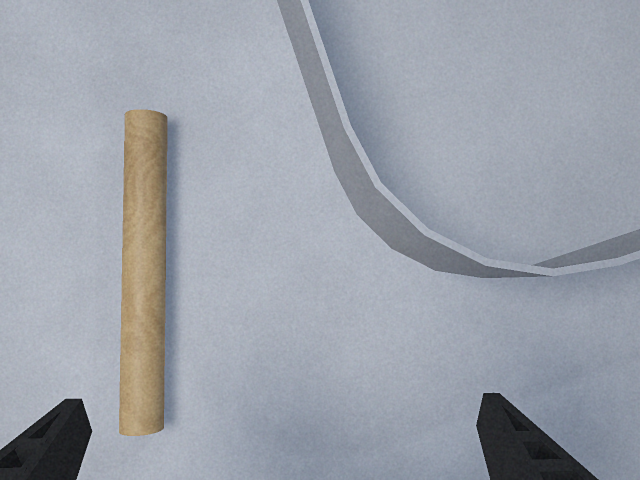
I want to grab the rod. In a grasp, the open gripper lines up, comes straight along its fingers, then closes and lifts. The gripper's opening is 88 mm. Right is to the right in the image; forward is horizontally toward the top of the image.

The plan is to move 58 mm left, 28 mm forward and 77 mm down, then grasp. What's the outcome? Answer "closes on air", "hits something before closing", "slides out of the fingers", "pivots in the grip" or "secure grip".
secure grip

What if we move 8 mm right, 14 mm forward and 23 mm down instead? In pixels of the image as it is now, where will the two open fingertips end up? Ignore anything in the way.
[155, 338] and [478, 334]

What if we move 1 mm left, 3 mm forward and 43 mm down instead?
[145, 368] and [431, 365]
